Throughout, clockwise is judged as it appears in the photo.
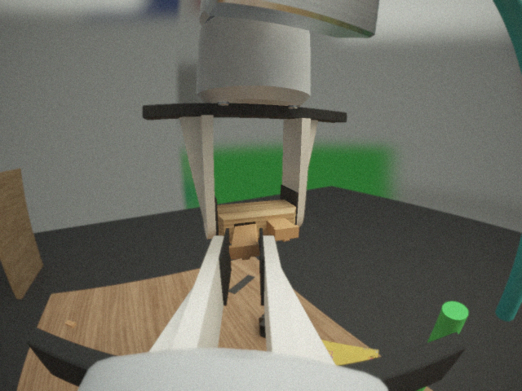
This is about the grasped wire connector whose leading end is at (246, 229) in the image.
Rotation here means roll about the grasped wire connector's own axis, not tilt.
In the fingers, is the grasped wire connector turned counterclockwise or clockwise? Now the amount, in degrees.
8.5° counterclockwise
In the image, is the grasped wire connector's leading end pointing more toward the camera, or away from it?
away
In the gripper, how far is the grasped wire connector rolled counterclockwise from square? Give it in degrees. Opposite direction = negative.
8.5
